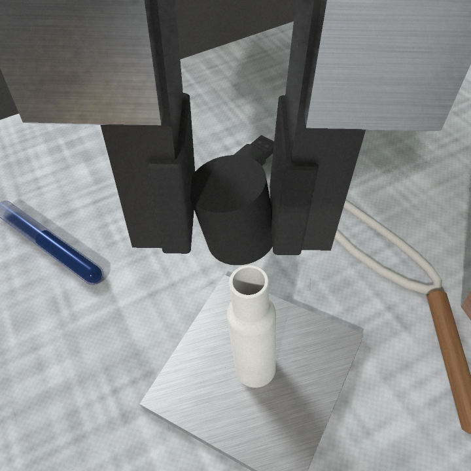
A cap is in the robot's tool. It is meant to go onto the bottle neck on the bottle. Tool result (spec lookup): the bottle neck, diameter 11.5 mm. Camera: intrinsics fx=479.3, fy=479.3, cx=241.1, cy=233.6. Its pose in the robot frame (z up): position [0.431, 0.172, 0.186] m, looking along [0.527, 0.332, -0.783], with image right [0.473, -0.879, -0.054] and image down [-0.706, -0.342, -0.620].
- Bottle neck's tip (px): [248, 281]
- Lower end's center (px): [241, 237]
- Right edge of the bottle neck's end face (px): [268, 279]
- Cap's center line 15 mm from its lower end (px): [230, 197]
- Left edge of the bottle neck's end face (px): [229, 282]
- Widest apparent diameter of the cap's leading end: 70 px
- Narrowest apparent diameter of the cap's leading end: 54 px
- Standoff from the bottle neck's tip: 20 mm
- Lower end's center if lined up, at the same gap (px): [245, 238]
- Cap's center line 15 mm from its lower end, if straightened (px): [238, 197]
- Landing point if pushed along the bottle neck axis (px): [245, 280]

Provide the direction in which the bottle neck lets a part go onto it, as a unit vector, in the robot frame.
[0.00, 0.00, -1.00]

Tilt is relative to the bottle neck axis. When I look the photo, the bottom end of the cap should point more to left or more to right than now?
left

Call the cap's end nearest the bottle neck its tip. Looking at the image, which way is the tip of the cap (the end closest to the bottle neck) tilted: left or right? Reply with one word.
right

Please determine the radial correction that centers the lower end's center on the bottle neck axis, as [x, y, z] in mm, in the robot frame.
[0.2, -1.0, 0.0]

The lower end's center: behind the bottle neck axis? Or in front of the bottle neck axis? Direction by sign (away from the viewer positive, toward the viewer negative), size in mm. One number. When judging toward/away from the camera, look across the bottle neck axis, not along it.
0

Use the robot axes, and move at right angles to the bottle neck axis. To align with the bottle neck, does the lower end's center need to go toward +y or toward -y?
-y

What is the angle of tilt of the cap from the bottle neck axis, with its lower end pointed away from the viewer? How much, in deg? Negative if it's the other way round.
-1

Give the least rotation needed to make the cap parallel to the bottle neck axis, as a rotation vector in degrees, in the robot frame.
[6, 3, 0]

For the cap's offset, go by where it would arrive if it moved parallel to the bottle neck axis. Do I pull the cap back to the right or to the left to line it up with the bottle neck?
right

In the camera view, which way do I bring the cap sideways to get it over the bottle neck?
To the right
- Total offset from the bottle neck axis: 1 mm
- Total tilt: 7°
